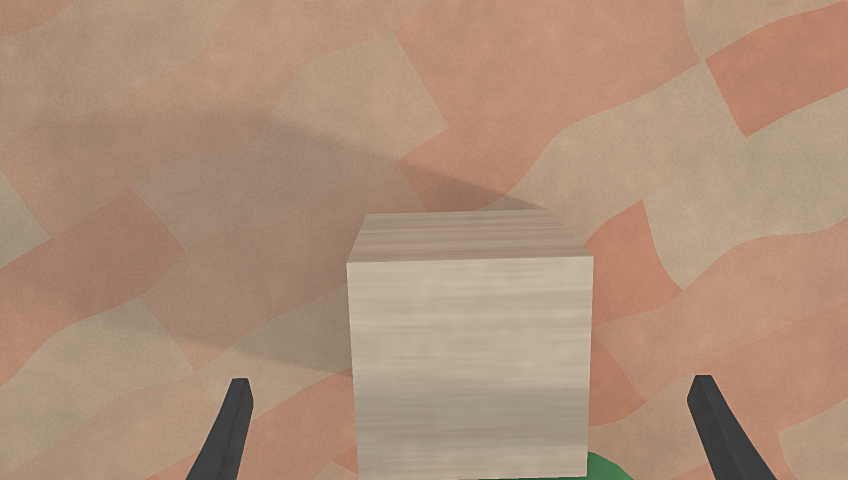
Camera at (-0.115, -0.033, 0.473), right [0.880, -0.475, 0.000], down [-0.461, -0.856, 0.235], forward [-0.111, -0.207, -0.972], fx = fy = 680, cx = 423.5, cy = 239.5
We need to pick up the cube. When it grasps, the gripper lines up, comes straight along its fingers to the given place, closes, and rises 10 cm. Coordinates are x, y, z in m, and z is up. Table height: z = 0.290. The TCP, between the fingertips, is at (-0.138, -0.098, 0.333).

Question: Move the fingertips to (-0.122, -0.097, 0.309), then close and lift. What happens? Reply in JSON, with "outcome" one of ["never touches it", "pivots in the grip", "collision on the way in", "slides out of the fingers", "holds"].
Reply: {"outcome": "holds"}

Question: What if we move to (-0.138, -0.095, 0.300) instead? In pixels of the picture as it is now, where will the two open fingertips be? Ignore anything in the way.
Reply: (276, 325) and (640, 322)
